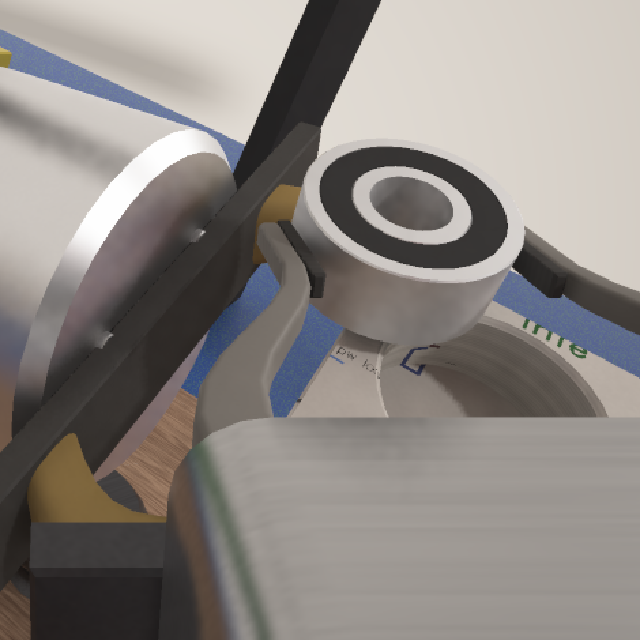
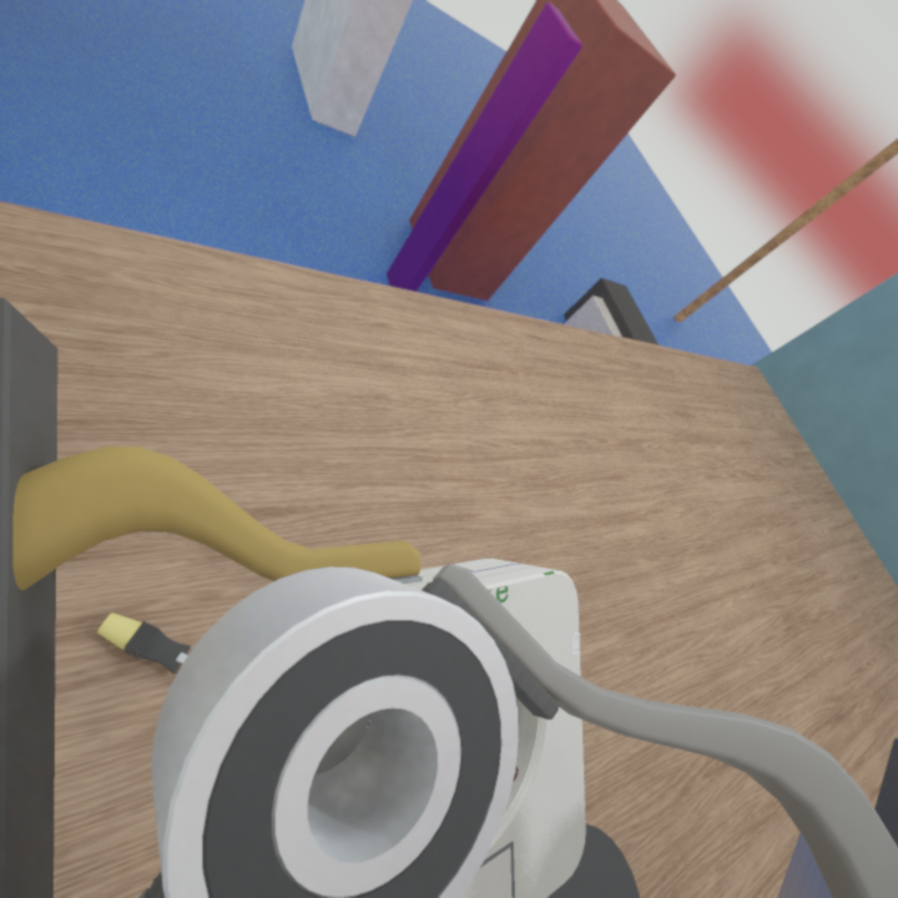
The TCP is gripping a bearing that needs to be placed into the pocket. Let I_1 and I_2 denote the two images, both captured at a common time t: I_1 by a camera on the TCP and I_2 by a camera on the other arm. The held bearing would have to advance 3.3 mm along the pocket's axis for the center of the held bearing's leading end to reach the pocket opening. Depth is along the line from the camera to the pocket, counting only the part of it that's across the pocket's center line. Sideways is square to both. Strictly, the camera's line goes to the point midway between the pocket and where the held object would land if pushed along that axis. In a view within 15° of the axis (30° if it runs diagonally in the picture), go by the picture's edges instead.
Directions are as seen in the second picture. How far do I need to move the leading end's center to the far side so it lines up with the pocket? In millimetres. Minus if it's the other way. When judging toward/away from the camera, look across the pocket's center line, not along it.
26.9
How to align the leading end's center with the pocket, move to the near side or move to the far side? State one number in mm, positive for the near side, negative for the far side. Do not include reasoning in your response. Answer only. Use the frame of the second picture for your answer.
-26.9
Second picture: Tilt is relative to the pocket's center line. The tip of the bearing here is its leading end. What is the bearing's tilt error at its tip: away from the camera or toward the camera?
The tip is off by 4° away from the camera.
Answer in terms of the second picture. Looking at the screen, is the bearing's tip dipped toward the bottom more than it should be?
No
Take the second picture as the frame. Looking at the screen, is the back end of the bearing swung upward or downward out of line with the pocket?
downward
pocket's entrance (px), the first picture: (493, 405)
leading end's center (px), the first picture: (384, 266)
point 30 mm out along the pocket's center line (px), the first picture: (600, 290)
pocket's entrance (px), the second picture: (466, 739)
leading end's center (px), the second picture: (321, 716)
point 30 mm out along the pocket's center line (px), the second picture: (649, 853)
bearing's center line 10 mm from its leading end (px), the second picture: (354, 755)
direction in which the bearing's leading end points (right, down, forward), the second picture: [-0.55, 0.04, 0.84]
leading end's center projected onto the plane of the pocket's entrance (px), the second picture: (309, 706)
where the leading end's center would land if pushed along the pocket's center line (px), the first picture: (377, 278)
